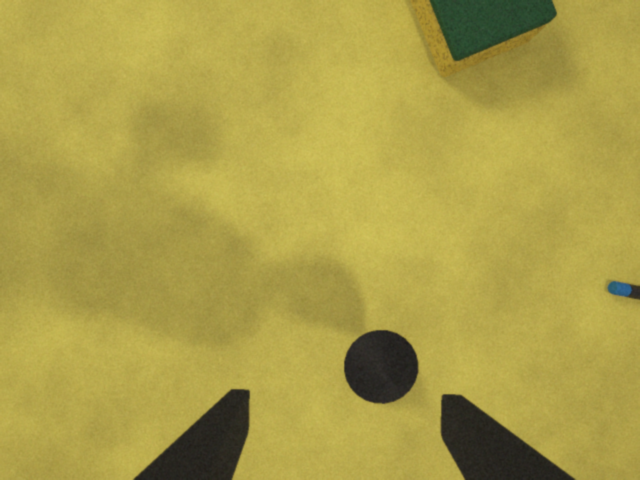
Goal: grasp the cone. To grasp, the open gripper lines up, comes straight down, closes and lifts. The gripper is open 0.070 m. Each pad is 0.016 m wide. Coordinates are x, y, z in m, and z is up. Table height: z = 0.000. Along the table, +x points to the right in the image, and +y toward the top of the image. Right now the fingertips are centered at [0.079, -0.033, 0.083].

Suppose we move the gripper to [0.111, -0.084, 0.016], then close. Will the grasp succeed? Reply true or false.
false

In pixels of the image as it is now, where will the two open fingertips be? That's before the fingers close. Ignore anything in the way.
[331, 433] and [454, 436]

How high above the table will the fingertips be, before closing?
0.016 m
